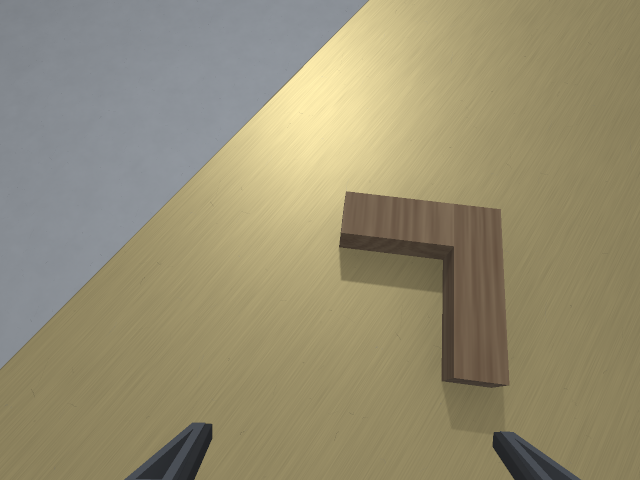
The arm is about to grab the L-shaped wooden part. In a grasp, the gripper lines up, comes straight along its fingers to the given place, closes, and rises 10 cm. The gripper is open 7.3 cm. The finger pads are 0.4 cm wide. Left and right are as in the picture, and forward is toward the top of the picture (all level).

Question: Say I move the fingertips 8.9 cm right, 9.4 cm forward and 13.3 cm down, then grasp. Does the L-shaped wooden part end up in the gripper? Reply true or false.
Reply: true

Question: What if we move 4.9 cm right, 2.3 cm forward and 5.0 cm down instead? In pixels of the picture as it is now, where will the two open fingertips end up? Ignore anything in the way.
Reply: [371, 361] and [555, 366]

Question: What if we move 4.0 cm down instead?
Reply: [239, 426] and [446, 432]

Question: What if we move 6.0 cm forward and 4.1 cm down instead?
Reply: [250, 264] and [428, 269]

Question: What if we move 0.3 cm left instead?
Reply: [201, 430] and [480, 438]

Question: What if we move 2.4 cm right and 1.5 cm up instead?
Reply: [302, 432] and [621, 442]

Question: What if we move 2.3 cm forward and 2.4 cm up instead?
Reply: [199, 324] and [517, 334]

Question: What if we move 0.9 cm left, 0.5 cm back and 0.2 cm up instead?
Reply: [173, 450] and [463, 459]

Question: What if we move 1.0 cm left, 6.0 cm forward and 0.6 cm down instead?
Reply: [203, 231] and [424, 237]
